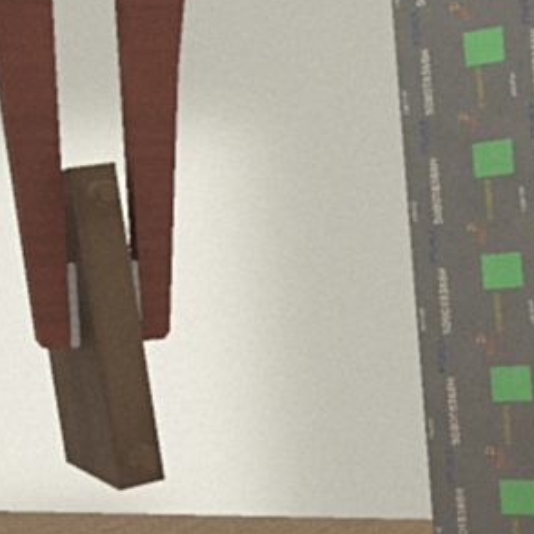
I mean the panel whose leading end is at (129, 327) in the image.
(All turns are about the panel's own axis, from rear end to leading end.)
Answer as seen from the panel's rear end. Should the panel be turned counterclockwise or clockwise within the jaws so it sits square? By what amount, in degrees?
Counterclockwise, 6.0°
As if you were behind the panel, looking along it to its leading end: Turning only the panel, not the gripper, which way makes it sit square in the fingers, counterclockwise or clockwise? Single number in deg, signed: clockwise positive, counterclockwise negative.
-6.0
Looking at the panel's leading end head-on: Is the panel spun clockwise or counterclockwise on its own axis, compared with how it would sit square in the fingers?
Counterclockwise
